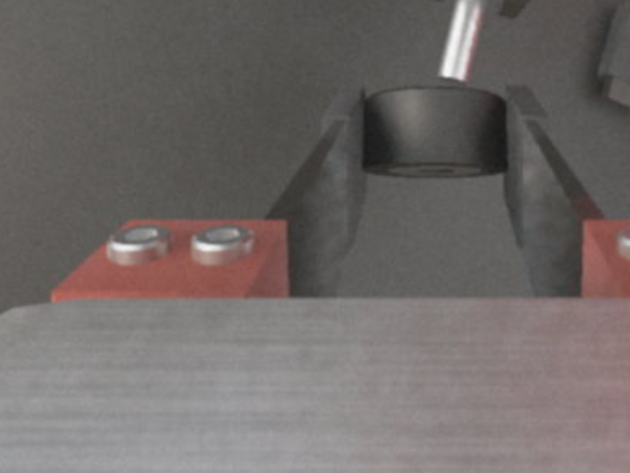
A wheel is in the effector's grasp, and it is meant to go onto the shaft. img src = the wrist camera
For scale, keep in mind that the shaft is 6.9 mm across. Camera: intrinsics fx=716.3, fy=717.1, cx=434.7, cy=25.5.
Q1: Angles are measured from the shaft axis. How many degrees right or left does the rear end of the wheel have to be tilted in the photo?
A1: 13° left.

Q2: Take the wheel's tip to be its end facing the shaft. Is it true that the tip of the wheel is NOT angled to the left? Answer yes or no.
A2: no

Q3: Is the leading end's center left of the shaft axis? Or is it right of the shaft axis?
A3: left

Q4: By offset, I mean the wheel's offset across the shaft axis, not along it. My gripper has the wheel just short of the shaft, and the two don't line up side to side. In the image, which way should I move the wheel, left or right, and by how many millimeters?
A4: Right, 2.7 mm

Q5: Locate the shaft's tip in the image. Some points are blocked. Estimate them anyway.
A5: (452, 80)

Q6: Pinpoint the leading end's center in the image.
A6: (435, 100)

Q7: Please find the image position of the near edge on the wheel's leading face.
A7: (438, 84)

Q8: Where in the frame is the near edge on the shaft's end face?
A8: (453, 77)

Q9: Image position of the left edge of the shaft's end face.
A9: (437, 77)

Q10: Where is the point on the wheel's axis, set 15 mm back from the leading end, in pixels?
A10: (435, 168)

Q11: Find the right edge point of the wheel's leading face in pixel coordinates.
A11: (505, 101)

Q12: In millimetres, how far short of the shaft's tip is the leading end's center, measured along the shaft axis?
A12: 5.3 mm

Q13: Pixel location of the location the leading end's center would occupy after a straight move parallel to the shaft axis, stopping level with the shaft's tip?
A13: (440, 78)

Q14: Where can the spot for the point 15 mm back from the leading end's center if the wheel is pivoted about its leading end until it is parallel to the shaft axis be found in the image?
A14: (419, 166)
